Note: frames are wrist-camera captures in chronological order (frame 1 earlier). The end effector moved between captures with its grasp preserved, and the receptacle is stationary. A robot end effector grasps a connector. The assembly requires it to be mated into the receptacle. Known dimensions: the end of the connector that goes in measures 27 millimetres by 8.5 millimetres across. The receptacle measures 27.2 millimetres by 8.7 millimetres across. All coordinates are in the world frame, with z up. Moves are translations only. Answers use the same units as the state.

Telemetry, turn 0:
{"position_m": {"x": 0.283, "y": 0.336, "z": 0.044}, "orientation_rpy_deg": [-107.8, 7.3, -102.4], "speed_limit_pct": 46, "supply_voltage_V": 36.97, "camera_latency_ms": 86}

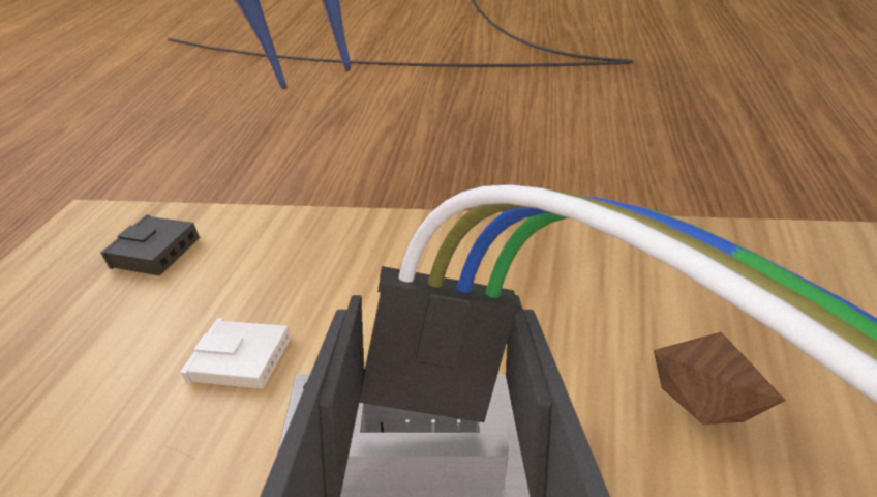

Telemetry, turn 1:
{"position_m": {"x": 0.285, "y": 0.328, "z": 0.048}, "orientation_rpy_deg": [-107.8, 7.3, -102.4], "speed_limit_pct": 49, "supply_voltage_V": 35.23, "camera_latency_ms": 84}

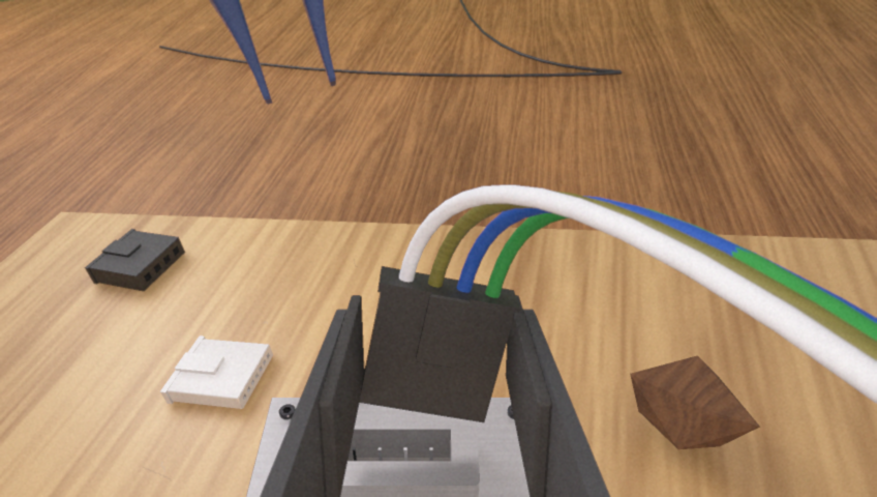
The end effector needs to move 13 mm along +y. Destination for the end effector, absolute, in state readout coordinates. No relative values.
{"x": 0.285, "y": 0.341, "z": 0.048}
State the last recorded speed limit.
49%
